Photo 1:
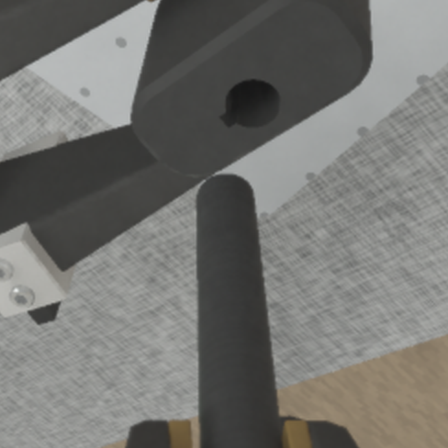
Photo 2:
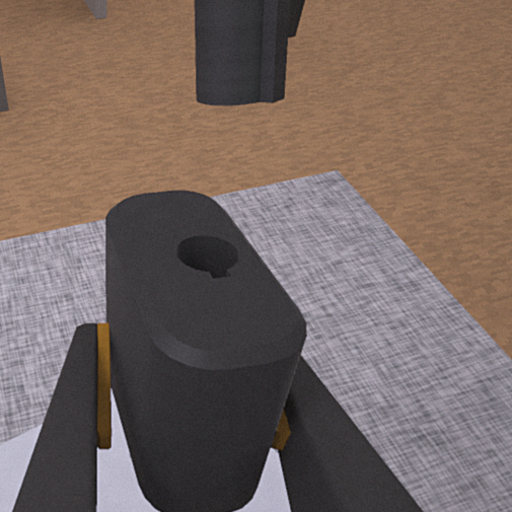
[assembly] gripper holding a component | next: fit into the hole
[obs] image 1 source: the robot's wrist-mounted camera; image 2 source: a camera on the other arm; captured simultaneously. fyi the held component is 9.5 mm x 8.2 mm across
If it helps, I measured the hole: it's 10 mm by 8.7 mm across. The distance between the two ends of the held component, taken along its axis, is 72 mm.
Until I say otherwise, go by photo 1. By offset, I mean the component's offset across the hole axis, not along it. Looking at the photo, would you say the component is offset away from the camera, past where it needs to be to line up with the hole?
Yes
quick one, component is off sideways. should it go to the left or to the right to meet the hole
to the right
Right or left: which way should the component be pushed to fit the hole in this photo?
It should be pushed to the right.
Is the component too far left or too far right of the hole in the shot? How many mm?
Left, 2.5 mm
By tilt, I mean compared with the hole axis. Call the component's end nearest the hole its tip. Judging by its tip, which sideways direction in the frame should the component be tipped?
Right
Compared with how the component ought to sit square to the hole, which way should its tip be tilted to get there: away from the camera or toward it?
Toward it
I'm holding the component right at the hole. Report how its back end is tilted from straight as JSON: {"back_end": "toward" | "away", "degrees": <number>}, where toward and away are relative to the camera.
{"back_end": "toward", "degrees": 9}
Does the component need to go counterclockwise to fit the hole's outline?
No
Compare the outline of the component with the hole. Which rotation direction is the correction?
Clockwise
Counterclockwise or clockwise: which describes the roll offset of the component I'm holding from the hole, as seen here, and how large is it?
Counterclockwise, 30°.
